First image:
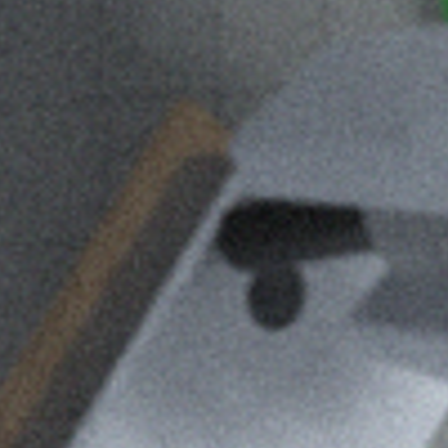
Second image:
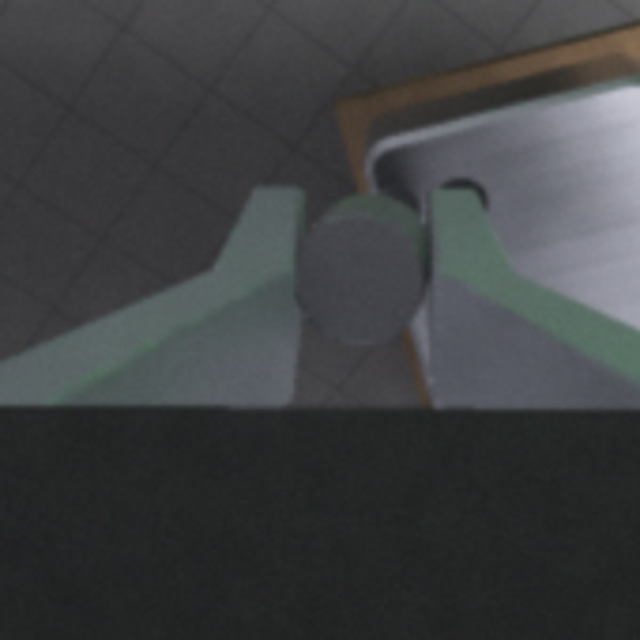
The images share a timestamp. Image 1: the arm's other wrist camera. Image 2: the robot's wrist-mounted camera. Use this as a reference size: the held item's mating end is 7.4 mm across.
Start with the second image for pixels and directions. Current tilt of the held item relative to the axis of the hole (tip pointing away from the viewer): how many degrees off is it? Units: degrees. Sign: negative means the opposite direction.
13
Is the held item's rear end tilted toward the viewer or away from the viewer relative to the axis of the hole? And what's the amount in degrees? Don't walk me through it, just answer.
toward, 13 degrees
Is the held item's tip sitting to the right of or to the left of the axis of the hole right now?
left
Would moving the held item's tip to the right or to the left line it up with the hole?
right
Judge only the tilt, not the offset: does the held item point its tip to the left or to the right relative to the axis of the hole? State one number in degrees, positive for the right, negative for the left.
6
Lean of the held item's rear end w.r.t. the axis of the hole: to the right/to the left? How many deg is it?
left, 6 degrees
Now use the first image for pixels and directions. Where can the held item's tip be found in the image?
(245, 237)
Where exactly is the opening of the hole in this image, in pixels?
(276, 295)
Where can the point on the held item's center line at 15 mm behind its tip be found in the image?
(341, 218)
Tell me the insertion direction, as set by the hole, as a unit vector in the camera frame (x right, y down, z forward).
[-0.58, -0.14, 0.80]
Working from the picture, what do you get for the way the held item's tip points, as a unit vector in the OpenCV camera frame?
[-0.64, 0.10, 0.76]
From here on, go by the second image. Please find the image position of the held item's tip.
(395, 213)
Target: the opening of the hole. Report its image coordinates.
(460, 204)
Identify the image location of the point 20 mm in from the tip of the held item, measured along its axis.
(377, 245)
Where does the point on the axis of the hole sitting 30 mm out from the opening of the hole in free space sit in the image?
(478, 306)
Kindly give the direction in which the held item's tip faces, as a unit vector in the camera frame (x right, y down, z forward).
[0.12, -0.22, 0.97]
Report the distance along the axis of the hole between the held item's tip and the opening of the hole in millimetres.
2.8 mm
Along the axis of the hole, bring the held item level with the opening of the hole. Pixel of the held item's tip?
(394, 205)
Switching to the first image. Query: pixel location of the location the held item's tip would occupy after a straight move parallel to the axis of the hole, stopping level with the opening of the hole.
(230, 233)
